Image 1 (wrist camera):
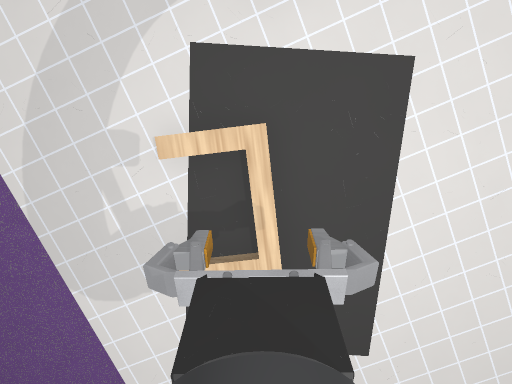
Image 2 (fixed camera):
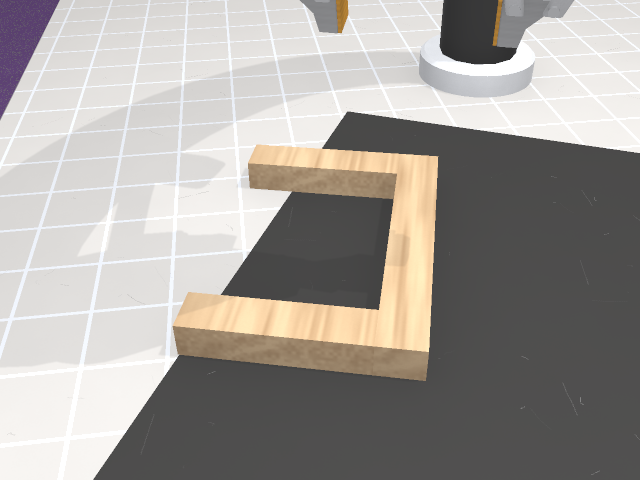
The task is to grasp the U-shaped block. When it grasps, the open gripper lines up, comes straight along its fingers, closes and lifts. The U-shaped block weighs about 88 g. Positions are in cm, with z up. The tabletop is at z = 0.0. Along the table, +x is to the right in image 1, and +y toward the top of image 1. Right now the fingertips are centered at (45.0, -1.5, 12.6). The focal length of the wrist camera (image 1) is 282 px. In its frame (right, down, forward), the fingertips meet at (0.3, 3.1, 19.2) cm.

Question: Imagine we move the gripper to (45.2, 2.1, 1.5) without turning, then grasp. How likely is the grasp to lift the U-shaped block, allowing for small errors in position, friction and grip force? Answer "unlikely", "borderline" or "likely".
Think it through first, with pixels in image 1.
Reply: Open fingertips: (229, 168) and (292, 167)
Their height above the table: 1.5 cm
Way in: clear.
The fingers overlap it by 0.5 cm from their tips.
Width at the pads: 2.4 cm
Once gripped, the pads press on it about 5° from head-on.
Weight: about 88 g
Center of mass: (236, 206)
The pads can hold that.
Answer: likely

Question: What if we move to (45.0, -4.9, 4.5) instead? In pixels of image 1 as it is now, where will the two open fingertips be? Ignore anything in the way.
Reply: (226, 242) and (292, 241)

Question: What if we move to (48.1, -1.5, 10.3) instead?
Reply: (257, 228) and (342, 226)

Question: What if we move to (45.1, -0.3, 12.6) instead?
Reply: (212, 222) and (309, 220)

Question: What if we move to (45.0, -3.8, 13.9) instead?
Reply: (210, 280) and (310, 278)
